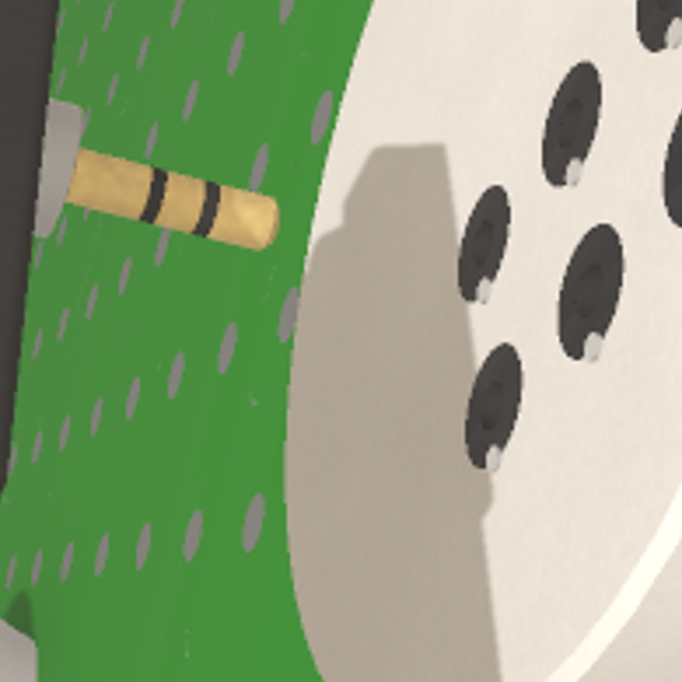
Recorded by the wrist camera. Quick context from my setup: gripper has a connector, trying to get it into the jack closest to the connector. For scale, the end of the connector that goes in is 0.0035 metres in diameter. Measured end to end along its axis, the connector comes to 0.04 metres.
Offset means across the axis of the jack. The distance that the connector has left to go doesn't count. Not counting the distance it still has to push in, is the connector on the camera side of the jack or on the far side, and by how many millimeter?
On the camera side, 2.1 mm.

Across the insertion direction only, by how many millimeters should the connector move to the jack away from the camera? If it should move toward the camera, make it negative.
+2.1 mm

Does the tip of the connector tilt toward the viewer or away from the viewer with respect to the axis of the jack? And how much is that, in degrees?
0.0 degrees

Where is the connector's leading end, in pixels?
[273, 225]

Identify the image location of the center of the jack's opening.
[589, 291]

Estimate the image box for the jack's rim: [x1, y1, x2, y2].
[576, 263, 603, 319]

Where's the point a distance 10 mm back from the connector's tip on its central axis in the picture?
[123, 188]

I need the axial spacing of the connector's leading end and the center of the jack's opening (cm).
2.34

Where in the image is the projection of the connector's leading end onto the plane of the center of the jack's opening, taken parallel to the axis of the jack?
[601, 299]

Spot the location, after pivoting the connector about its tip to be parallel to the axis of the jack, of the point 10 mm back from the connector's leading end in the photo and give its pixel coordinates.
[123, 188]

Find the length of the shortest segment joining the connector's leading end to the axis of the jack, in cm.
0.21
